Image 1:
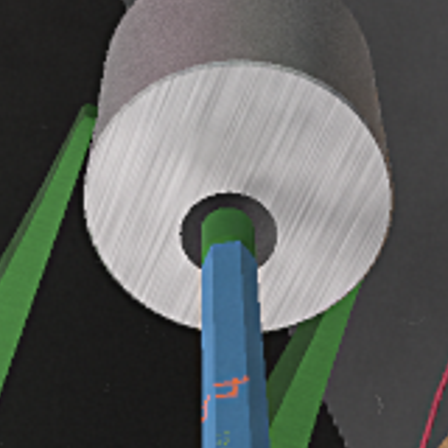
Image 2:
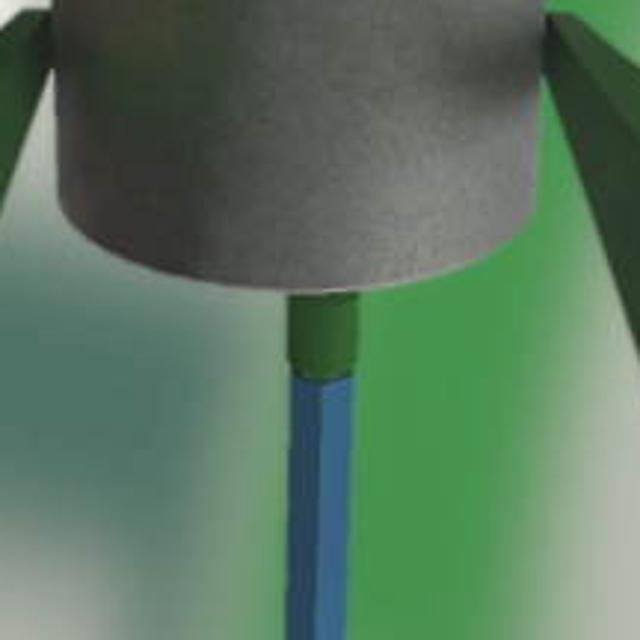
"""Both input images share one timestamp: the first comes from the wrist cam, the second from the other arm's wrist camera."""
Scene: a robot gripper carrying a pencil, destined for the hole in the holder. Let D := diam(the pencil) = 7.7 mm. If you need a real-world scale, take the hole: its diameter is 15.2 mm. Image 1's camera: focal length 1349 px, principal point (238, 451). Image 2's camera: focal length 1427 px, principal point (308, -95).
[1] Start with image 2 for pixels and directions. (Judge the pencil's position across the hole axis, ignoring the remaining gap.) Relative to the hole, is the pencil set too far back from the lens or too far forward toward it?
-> Too far back from the lens, 7.6 mm.

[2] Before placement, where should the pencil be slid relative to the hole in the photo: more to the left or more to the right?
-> It should be slid more to the left.

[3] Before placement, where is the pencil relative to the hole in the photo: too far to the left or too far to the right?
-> It's too far to the right.

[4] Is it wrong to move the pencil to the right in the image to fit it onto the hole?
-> Yes

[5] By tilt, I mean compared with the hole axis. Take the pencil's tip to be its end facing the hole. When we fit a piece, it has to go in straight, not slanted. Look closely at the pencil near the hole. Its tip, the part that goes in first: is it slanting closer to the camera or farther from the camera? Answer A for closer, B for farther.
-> A
